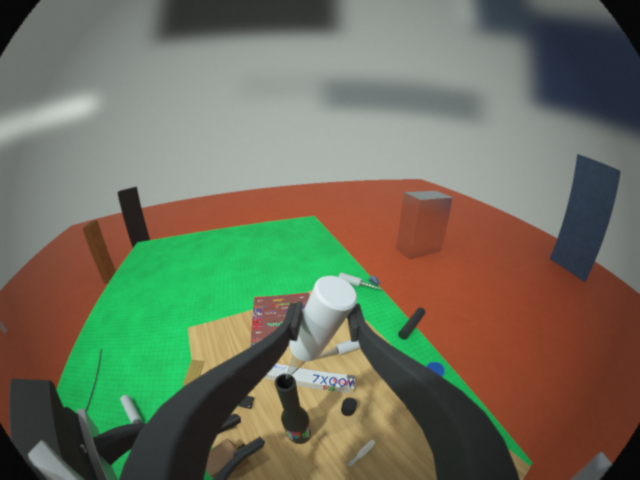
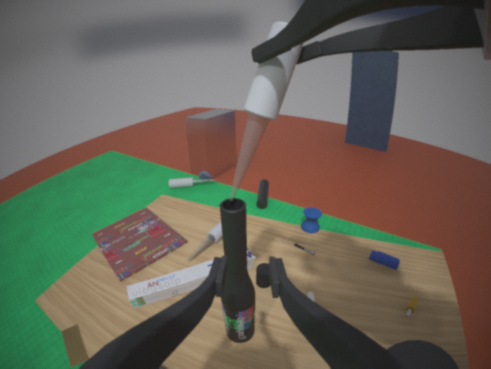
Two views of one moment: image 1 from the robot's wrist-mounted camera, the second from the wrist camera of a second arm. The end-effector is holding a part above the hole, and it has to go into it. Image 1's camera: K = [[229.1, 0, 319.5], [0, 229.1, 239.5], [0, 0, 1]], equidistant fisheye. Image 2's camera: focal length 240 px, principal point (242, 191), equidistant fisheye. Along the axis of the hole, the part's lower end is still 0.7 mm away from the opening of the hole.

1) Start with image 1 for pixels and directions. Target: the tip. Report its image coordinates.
(287, 377)
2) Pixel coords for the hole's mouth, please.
(285, 381)
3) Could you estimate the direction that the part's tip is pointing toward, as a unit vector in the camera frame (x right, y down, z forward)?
[-0.30, 0.78, 0.54]
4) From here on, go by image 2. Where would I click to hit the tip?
(231, 199)
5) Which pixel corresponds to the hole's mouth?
(232, 204)
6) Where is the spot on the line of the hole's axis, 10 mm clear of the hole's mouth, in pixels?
(232, 188)
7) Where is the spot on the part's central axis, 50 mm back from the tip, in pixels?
(259, 116)
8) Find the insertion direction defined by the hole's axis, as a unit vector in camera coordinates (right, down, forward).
[0.02, 0.87, 0.49]
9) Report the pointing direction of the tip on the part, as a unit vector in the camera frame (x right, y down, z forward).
[-0.30, 0.87, 0.40]
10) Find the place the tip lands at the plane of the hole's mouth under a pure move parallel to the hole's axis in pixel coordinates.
(231, 201)
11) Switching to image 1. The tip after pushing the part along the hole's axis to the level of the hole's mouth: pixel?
(287, 378)
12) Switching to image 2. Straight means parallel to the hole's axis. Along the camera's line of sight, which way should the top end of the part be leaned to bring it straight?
Toward the camera
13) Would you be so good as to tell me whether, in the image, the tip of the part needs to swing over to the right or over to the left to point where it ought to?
It needs to swing 19° over to the right.
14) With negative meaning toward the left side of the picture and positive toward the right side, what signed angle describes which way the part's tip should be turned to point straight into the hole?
+19°
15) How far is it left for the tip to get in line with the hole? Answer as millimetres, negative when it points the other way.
-0.7
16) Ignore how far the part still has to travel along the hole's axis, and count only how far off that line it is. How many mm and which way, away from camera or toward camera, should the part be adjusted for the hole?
3.6 mm toward the camera.
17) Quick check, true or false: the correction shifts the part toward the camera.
True
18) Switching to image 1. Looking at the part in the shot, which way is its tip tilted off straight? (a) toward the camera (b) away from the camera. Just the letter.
b
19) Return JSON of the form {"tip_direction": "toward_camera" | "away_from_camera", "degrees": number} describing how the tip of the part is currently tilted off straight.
{"tip_direction": "away_from_camera", "degrees": 13}
